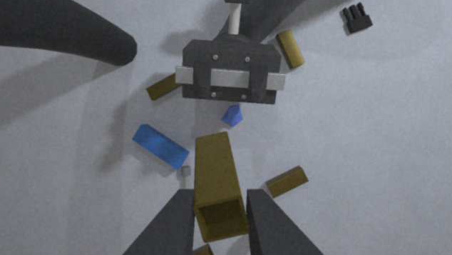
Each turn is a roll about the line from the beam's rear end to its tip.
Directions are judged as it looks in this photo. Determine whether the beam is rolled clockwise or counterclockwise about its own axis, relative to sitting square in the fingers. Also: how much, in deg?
counterclockwise, 12°

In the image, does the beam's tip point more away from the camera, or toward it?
away
